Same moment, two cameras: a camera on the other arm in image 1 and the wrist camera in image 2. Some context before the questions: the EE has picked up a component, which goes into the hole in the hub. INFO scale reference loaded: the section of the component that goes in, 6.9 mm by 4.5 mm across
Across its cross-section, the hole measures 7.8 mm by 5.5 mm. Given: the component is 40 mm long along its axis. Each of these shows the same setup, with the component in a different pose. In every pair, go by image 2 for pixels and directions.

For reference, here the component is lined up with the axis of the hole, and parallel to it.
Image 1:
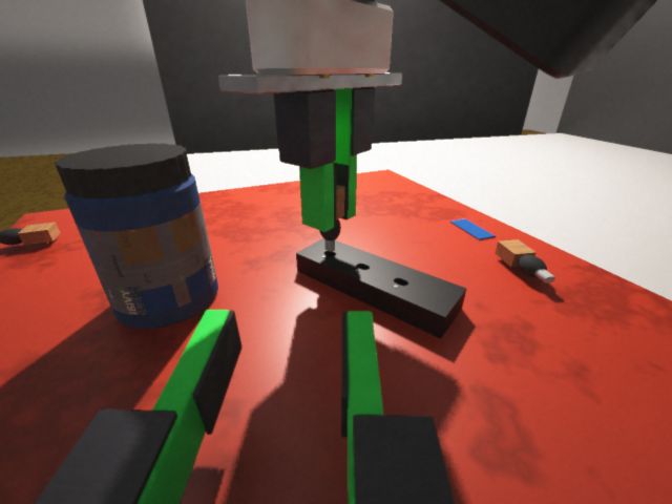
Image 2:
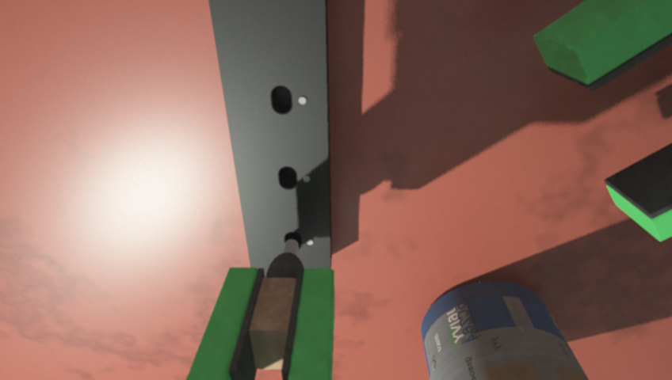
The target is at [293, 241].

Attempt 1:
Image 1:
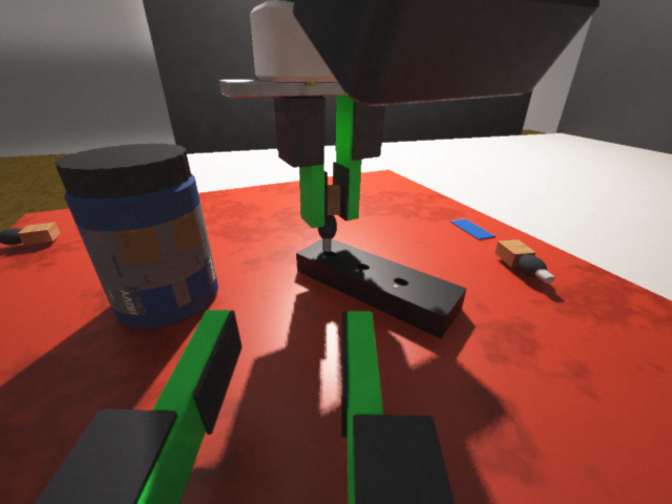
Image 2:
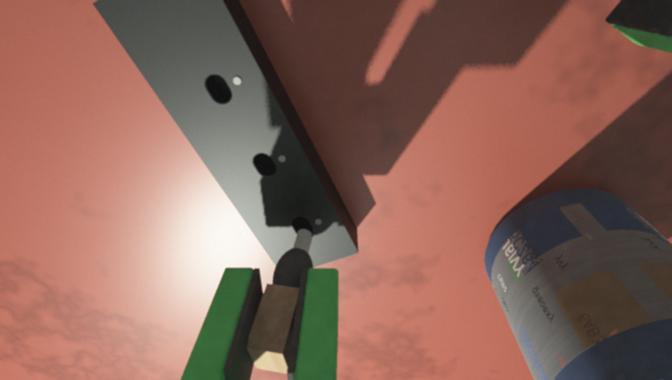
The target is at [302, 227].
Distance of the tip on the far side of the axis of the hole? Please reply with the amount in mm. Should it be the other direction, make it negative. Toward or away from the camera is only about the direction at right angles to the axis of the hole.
2.3
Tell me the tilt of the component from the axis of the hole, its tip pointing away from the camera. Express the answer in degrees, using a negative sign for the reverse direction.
-17
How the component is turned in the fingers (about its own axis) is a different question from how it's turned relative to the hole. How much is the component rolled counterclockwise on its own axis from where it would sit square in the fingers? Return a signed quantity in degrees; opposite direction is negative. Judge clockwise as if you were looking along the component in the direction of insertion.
1
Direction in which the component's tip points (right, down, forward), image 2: [0.18, -0.73, 0.66]

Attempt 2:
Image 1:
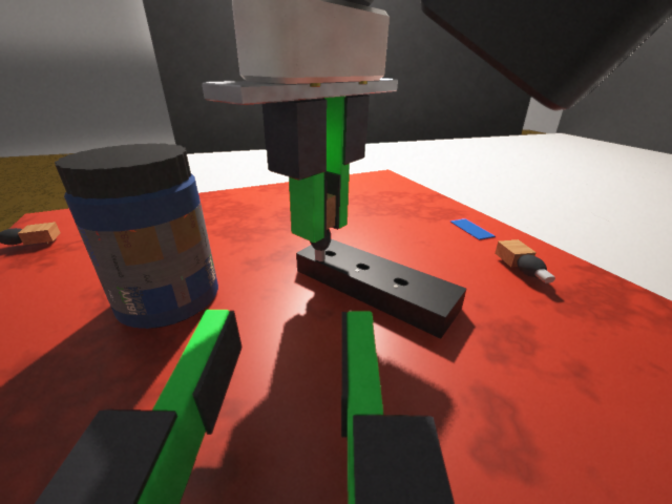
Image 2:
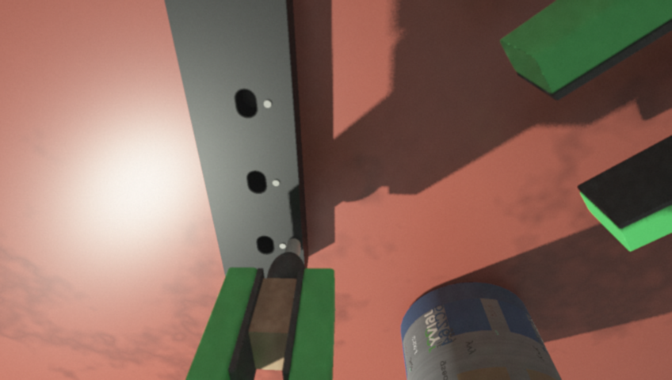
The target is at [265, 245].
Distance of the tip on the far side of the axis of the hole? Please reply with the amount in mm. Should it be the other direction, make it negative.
-2.6
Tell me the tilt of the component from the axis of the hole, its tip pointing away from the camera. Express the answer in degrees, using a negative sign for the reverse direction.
0
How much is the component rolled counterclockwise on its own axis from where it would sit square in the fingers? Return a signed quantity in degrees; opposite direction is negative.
0
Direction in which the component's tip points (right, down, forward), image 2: [0.05, -0.52, 0.85]

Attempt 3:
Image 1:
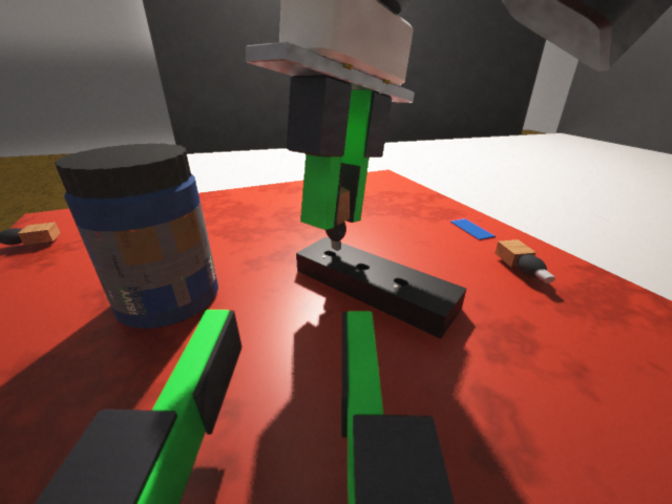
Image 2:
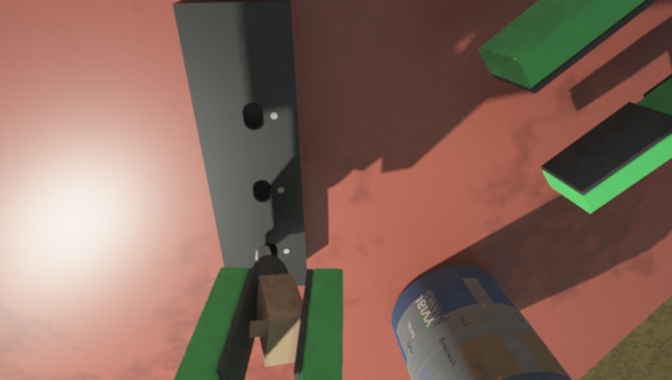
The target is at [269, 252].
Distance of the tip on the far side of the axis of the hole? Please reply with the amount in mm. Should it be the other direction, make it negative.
-3.0
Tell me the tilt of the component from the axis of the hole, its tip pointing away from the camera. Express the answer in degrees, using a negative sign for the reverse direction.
5
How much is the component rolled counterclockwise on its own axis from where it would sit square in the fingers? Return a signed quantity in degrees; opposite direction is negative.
-9
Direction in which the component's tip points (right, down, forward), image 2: [-0.31, -0.40, 0.86]
